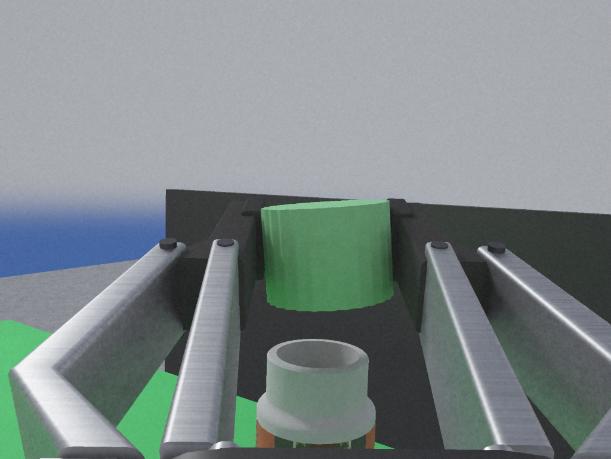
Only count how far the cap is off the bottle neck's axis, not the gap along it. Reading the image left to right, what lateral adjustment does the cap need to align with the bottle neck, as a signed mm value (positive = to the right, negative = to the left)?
-3 mm

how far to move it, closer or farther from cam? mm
farther, 6 mm

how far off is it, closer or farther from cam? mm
closer, 6 mm

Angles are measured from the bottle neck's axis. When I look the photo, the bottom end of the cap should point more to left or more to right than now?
left
